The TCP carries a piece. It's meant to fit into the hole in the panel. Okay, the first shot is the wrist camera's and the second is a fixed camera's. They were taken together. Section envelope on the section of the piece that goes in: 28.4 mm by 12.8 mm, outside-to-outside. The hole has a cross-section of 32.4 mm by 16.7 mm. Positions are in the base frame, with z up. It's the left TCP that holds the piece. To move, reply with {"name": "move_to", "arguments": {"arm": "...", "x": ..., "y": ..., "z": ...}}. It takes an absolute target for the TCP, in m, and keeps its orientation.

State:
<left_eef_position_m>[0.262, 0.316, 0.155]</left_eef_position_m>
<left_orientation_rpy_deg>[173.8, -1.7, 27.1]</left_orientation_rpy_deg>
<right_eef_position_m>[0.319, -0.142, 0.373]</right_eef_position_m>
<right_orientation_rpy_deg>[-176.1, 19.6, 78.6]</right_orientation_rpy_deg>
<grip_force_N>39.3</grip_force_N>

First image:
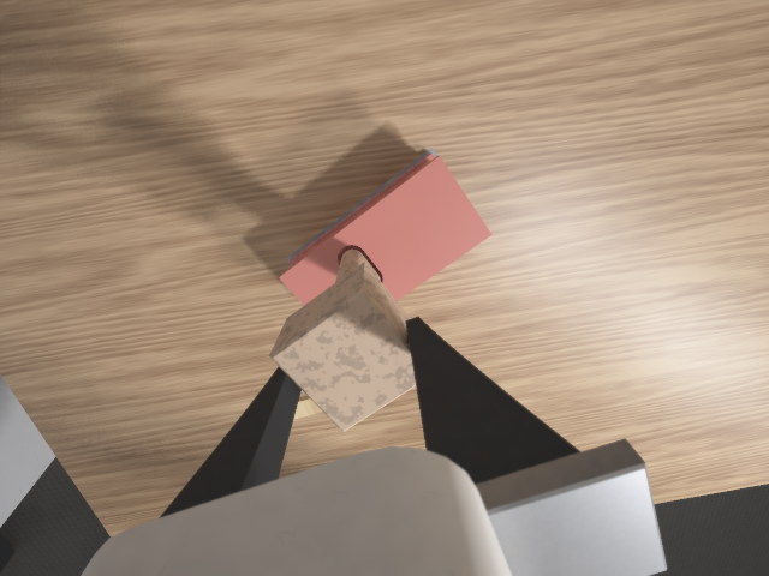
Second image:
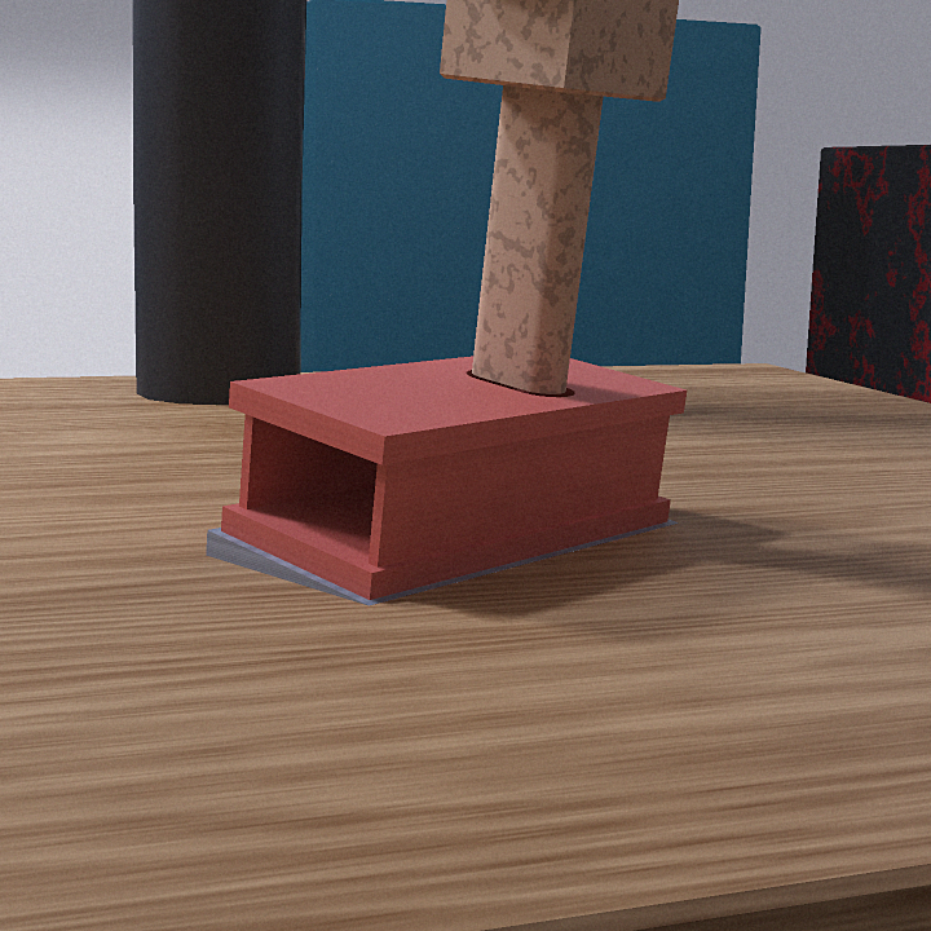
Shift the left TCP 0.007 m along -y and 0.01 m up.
{"name": "move_to", "arguments": {"arm": "left", "x": 0.262, "y": 0.309, "z": 0.165}}
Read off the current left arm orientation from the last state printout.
[173.8, -1.7, 27.1]
